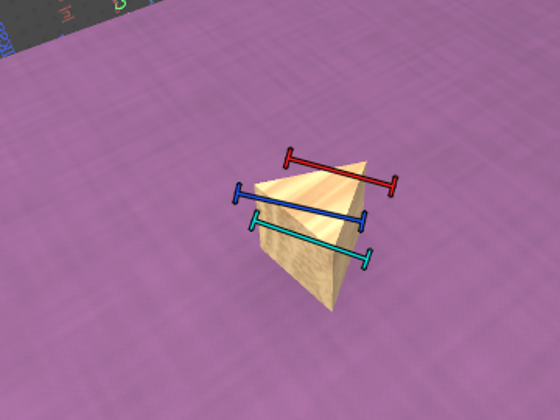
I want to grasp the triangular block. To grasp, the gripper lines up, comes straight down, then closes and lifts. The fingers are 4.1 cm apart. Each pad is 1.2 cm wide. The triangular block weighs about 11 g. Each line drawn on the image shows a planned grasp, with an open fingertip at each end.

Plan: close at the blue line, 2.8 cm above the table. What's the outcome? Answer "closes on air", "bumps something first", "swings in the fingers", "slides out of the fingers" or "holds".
holds
